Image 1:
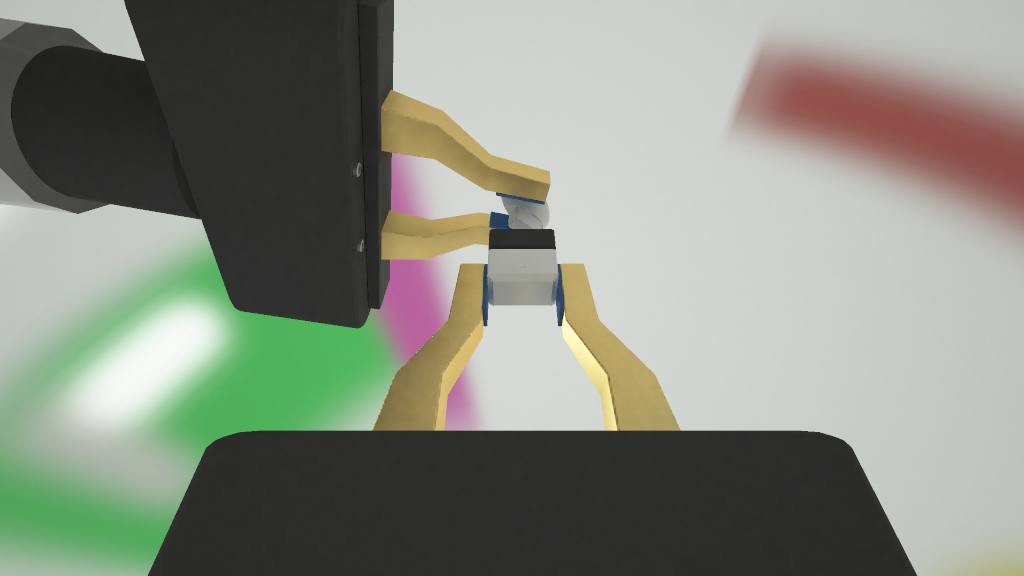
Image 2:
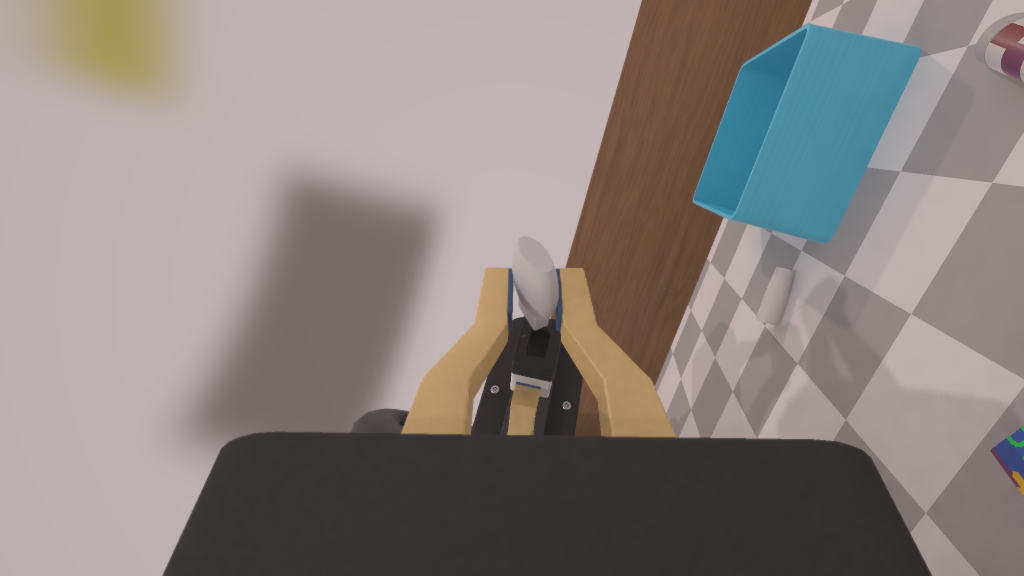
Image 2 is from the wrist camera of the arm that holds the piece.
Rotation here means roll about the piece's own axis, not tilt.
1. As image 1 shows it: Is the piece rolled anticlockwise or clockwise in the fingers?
clockwise

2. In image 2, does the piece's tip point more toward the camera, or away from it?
away
